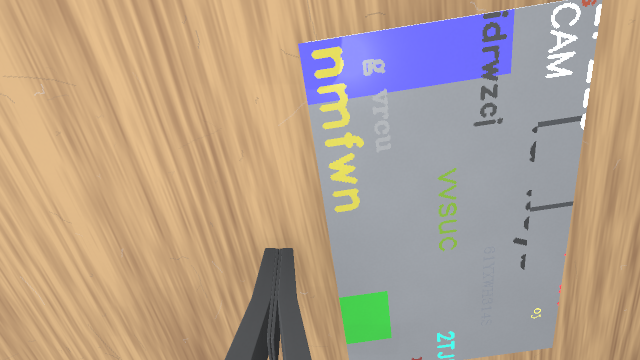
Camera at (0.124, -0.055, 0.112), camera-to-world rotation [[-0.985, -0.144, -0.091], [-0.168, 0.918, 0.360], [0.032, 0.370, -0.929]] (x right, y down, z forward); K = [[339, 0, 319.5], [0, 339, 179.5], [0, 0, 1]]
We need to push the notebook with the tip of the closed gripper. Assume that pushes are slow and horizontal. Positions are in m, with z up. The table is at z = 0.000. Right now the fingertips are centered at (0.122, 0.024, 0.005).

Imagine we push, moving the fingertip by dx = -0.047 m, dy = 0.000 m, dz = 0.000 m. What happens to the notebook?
It slides, and turns counterclockwise by about 20° (seen from above).

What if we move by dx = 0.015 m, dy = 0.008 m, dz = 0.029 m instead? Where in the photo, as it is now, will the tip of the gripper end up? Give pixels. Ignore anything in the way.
(219, 341)
